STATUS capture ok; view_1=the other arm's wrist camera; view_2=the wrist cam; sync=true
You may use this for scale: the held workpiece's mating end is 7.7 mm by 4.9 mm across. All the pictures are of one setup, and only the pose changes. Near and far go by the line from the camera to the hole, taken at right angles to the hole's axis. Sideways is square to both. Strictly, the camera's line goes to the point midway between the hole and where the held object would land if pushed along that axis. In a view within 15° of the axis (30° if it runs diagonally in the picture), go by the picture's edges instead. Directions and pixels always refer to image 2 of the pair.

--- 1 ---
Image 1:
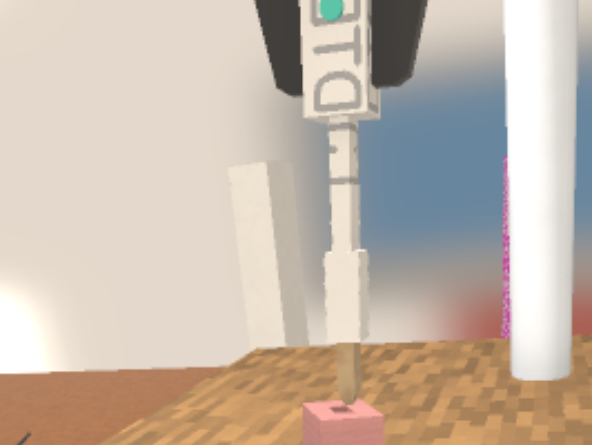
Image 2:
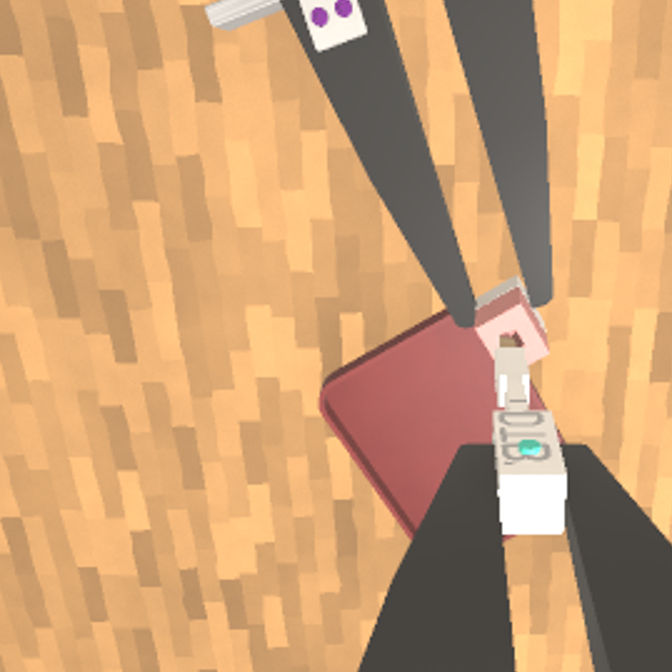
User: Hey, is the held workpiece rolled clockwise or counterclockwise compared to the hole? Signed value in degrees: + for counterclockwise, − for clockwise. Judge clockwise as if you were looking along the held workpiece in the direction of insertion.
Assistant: -31
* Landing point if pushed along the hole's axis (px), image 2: (506, 341)

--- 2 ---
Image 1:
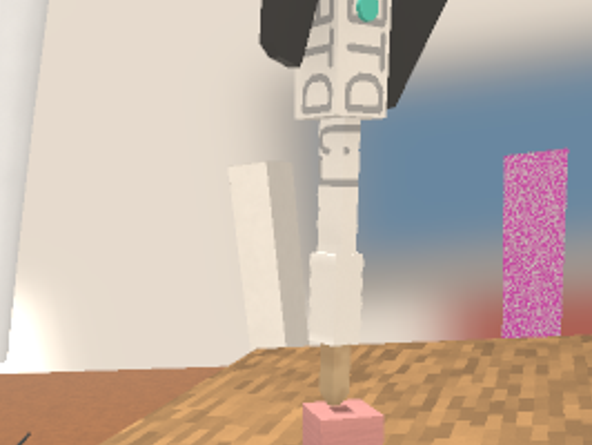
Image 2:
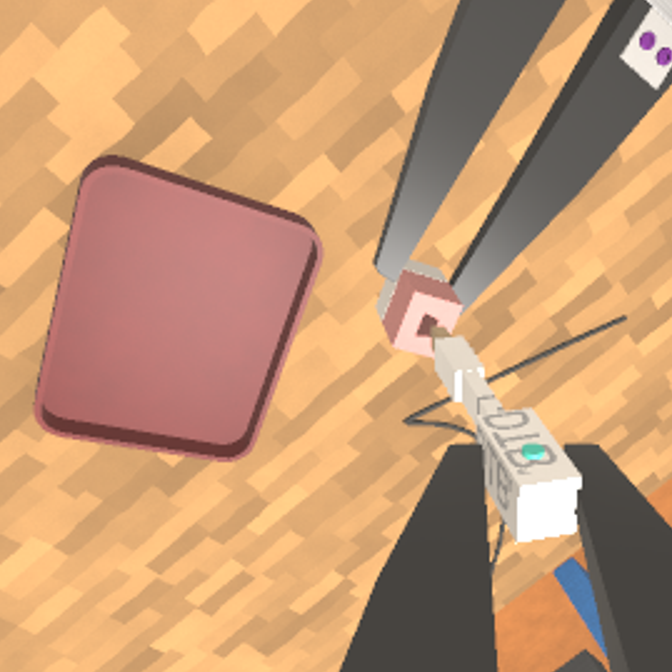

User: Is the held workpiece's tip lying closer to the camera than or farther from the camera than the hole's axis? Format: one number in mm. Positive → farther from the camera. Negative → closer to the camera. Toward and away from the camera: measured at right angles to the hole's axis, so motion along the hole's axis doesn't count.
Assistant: +2

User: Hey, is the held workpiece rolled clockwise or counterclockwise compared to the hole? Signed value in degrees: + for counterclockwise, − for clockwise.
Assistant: +22
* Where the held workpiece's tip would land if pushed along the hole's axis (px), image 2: (434, 329)
